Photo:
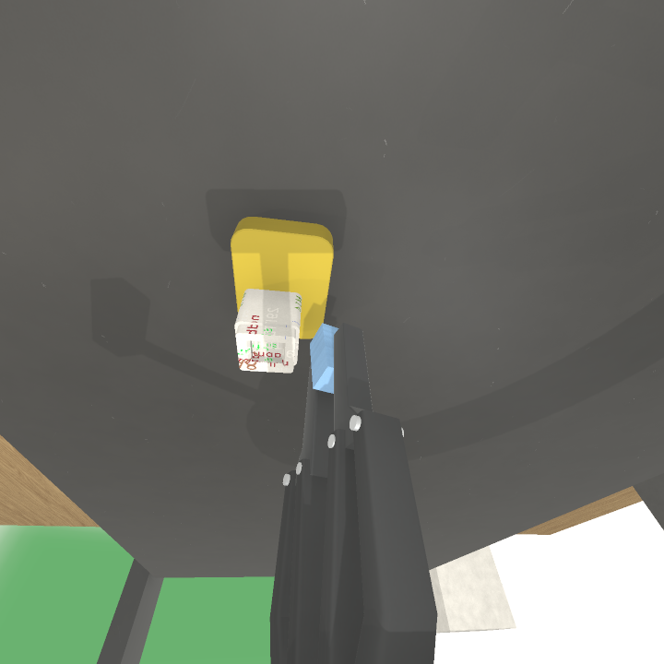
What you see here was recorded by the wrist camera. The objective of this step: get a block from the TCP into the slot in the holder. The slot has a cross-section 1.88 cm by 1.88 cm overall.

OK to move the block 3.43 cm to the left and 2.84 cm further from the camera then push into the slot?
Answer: Not yet. Tilt the block's tail end 3.5° to the left and 5.3° further from the camera, pivoting on its tip. Turn it 19.7° anticlockwise, as seen from its tail end. Then make that move, and push it straight in.

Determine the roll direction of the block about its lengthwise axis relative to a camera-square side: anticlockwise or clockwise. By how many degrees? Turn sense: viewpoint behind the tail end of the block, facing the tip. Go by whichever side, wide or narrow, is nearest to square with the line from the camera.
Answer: 32.9° clockwise
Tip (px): [329, 337]
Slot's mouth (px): [266, 354]
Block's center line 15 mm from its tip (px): [331, 357]
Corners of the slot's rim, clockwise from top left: [249, 342], [282, 344], [281, 365], [251, 363]
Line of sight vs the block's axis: 40.9°
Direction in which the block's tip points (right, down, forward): [-0.11, -0.63, 0.77]
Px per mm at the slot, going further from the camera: 1.1
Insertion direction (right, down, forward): [-0.04, -0.69, 0.72]

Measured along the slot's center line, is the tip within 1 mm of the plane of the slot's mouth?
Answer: No
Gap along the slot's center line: 1.01 cm
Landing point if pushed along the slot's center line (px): [328, 324]
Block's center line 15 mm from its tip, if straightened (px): [329, 359]
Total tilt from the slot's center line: 6.4°
